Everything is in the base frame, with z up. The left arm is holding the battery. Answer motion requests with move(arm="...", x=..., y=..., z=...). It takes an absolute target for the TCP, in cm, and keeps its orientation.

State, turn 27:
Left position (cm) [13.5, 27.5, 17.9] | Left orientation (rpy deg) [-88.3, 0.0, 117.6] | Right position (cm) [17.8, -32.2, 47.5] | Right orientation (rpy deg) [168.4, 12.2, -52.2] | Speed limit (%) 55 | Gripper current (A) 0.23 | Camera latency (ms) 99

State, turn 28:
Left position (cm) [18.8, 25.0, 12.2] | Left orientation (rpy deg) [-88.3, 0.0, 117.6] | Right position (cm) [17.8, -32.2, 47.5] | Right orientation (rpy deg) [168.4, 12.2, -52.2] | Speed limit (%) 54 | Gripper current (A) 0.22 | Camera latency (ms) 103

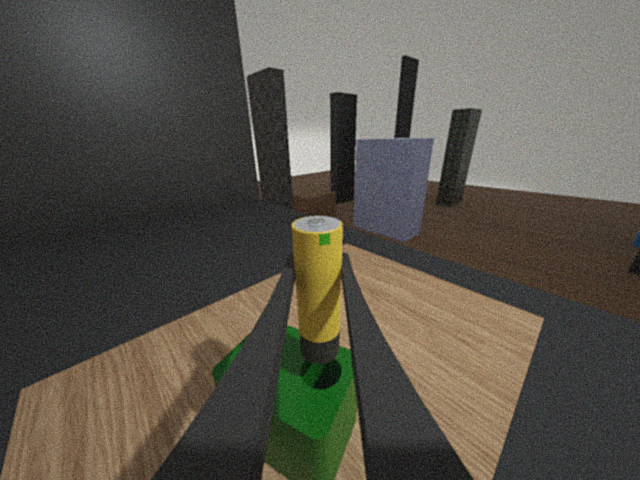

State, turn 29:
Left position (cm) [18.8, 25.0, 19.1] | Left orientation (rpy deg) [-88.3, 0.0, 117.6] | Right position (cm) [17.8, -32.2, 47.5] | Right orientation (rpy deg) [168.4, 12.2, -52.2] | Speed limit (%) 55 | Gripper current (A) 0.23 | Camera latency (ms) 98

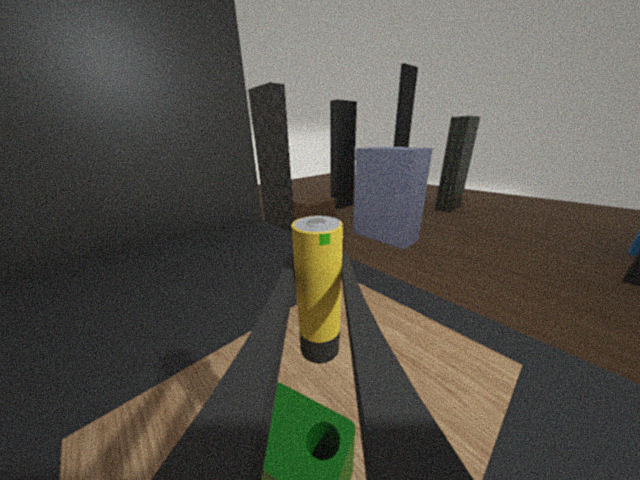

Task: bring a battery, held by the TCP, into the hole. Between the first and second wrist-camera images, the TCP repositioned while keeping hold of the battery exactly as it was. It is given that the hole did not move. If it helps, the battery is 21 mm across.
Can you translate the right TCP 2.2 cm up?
move(arm="right", x=17.8, y=-32.2, z=49.7)

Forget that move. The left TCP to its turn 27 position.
move(arm="left", x=13.5, y=27.5, z=17.9)

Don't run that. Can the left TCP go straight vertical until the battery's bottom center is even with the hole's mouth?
move(arm="left", x=18.8, y=25.0, z=10.5)
